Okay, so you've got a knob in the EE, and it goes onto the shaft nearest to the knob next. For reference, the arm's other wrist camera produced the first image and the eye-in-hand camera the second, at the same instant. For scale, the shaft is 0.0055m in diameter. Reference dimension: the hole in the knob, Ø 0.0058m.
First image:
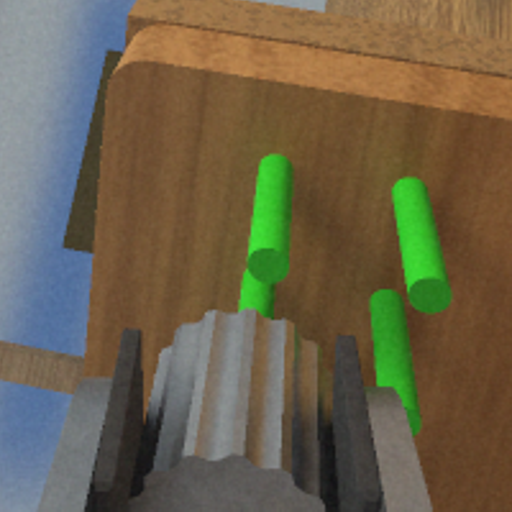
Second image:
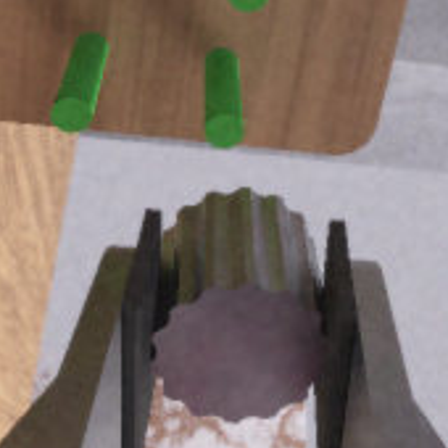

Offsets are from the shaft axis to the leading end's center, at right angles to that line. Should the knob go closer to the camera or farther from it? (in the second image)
Closer
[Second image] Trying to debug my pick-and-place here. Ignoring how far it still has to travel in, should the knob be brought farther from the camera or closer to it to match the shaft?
Closer
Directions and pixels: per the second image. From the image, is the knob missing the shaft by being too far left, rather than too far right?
No
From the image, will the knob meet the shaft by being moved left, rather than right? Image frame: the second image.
Yes
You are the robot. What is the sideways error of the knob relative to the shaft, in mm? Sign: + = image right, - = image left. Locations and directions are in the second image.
+0.9 mm
